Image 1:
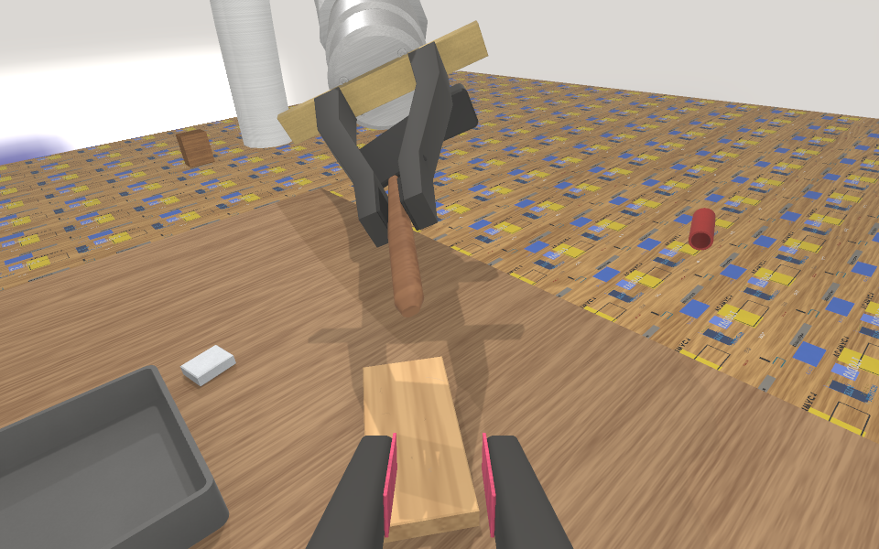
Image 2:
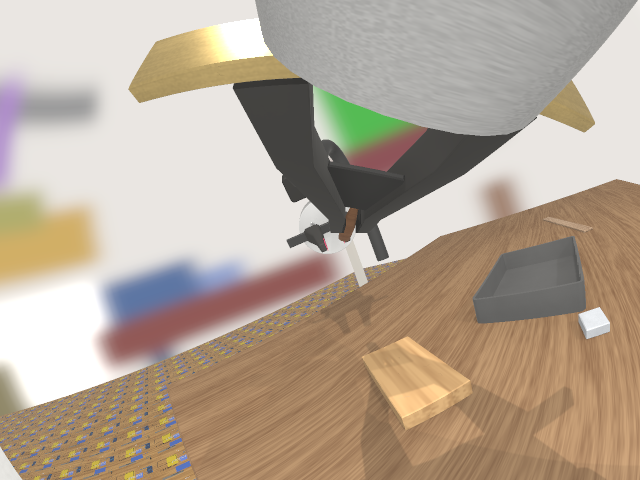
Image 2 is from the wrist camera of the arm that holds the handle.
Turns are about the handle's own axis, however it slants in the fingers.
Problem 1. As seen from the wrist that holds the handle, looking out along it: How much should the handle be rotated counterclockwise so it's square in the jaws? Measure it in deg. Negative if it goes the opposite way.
10.5

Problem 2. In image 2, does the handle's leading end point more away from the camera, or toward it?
Away
